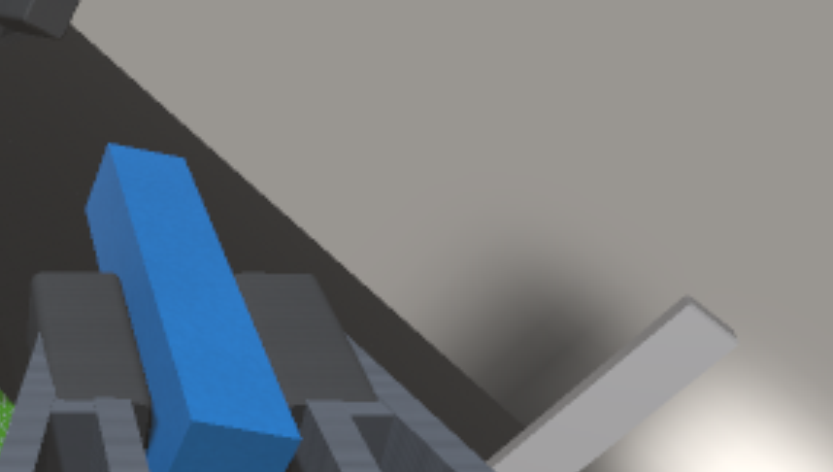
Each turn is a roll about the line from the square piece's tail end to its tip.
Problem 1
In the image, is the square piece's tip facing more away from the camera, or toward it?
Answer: away

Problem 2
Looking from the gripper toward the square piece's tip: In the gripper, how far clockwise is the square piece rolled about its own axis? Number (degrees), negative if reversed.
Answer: 12

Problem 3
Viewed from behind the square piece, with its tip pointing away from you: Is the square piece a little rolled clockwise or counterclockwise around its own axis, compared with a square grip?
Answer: clockwise

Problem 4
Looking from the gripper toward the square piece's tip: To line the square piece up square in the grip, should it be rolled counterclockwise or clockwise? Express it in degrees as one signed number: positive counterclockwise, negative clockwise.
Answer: 12
